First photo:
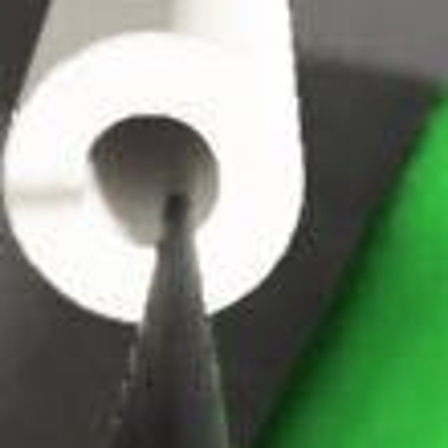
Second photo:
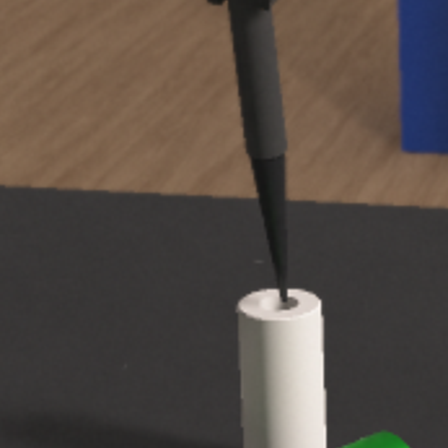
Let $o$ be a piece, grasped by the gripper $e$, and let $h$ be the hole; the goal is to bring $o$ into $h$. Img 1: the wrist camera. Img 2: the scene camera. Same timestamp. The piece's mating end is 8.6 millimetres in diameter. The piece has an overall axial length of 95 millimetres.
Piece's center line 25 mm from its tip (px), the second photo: (273, 209)
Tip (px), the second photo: (284, 300)
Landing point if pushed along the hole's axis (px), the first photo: (179, 197)
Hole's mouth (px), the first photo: (150, 180)
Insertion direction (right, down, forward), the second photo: [0.04, 0.97, 0.25]
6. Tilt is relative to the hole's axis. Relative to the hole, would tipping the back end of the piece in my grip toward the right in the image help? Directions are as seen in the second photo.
Yes
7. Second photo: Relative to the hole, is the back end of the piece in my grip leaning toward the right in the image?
No
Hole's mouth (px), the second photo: (279, 303)
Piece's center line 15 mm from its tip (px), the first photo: (174, 323)
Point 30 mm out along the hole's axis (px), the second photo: (274, 184)
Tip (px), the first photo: (179, 203)
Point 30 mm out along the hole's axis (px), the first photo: (131, 347)
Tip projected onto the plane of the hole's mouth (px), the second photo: (284, 305)
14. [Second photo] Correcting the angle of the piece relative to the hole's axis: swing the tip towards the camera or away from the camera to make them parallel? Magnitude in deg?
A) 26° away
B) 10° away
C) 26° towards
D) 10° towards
D
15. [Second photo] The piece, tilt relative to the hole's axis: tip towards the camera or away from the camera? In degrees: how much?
Away, 10°
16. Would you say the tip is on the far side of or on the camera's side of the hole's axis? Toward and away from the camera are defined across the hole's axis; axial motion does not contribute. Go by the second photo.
Camera's side
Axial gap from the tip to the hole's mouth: 1 mm
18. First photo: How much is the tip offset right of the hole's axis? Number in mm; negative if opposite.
2
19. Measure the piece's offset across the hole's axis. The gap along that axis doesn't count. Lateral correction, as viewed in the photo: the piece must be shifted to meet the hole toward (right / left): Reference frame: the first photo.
Left
